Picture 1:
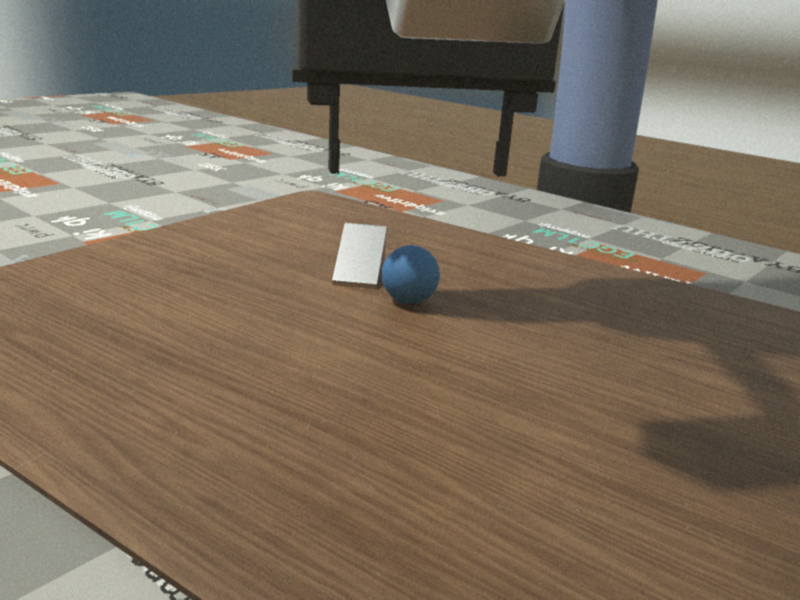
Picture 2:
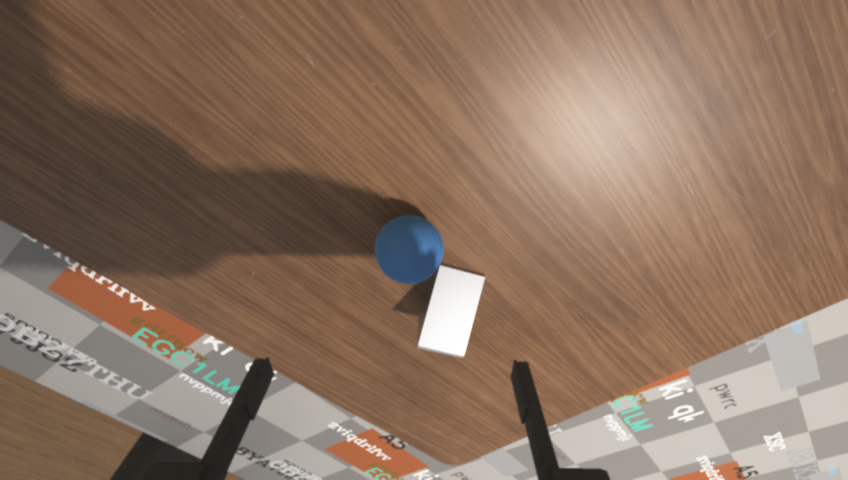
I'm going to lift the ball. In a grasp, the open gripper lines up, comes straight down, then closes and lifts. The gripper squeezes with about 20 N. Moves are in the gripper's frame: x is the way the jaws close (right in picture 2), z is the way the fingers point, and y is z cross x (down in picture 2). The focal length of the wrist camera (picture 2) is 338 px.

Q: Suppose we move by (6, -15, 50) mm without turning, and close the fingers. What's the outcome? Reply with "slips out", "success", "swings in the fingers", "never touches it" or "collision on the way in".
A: success
